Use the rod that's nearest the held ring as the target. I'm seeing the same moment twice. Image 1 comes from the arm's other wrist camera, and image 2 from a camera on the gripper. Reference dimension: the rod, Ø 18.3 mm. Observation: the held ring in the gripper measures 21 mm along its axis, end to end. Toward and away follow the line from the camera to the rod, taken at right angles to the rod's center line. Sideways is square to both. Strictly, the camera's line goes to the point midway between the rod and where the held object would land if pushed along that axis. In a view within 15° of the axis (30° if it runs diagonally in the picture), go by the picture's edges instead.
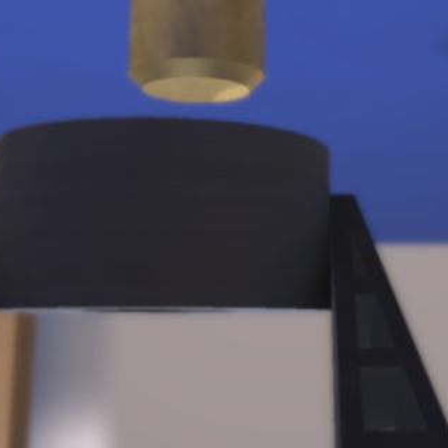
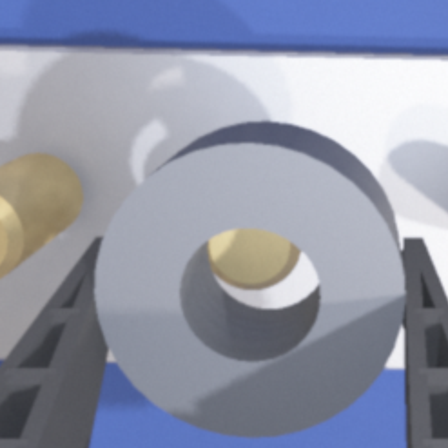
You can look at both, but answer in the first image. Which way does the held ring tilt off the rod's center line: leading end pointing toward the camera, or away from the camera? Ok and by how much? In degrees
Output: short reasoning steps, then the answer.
If it were straight, the held ring would be seen about 80° from end-on
It's seen about 80° from end-on
Its rear end leans 80 - 80 = 0°
Final answer: 0 degrees
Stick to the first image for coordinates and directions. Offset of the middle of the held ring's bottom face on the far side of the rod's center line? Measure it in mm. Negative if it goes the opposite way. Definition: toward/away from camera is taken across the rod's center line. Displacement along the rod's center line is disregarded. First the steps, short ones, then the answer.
The first image: leading end at [164, 151], rod at [196, 90]
The second image: leading end at [267, 251], rod at [249, 245]
Let g be the gap along the axis, d the offset away from the first image's camera, and s the offset to the right in the first image
s ≈ -4.0 mm
In the first image it looks 8.2 mm out along the axis: 0.97 g + 0.24 d = 8.2
In the second image it looks -0.3 mm out along the axis: 0.32 g - 0.89 d + 0.32 s = -0.3
Solving: g = 8.0 mm, d = 1.8 mm
Final answer: 1.8
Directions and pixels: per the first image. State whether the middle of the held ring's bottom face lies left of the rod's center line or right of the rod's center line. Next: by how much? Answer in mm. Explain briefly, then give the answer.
Leading end at [164, 151], rod at [196, 90]
Gap along the axis ≈ 8.0 mm
Pushed straight on, it lands at [166, 92]
Its miss has a component of 30.1 px left
Scale that way ≈ 7.46 px/mm
Offset = 30.1 / 7.46 = 4.0 mm
Final answer: left, 4.0 mm
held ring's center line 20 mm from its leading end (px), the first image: [159, 303]
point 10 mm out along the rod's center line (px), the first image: [194, 164]
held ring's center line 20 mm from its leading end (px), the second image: [251, 293]
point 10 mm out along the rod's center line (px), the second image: [241, 263]
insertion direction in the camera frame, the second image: [0.00, -0.20, 0.98]
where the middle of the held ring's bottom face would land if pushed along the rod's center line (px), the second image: [273, 238]
